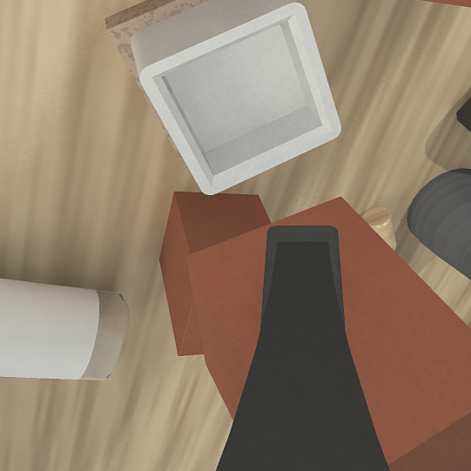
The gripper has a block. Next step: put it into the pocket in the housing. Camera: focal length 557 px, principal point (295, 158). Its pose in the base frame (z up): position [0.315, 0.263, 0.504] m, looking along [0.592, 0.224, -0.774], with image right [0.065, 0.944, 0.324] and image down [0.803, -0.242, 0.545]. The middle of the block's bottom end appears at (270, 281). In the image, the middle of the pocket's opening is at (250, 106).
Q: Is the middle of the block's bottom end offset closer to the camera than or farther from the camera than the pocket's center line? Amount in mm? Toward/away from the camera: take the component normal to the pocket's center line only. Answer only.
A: Farther, 4.8 mm

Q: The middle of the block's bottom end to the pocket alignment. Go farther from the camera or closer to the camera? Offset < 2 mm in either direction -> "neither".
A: Closer

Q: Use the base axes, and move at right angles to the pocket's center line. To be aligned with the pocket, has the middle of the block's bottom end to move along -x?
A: Yes

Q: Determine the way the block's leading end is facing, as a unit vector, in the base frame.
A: [-0.03, -0.18, -0.98]

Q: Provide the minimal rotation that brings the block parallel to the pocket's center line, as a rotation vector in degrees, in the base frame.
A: [11, -2, 0]

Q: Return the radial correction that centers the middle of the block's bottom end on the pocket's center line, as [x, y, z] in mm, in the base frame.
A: [-7.0, 8.6, 0.0]

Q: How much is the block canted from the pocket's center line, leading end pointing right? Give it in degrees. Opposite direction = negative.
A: -10

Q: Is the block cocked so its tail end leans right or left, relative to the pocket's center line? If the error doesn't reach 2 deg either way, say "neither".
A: Right

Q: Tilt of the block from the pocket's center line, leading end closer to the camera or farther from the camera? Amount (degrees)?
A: Closer, 4 deg

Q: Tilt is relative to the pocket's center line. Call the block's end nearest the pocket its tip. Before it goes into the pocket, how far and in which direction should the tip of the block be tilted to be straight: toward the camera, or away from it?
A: 4° away from the camera

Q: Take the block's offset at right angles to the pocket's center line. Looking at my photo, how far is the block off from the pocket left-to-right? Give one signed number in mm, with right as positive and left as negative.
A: -10.0 mm

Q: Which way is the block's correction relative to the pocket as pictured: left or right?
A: Right

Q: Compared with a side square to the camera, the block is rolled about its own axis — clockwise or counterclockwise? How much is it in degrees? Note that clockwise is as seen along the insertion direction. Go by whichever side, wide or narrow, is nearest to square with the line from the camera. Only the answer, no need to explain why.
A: Clockwise, 20 deg

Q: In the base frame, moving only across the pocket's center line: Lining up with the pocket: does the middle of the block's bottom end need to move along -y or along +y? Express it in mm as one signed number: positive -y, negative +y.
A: -8.6

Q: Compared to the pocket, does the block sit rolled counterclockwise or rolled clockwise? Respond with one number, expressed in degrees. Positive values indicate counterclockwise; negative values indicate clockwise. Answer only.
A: -16
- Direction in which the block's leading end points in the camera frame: [-0.49, -0.51, 0.70]
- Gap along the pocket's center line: 40.9 mm
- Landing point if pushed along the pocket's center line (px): (215, 143)
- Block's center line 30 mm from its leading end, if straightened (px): (346, 469)
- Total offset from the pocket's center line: 11.1 mm
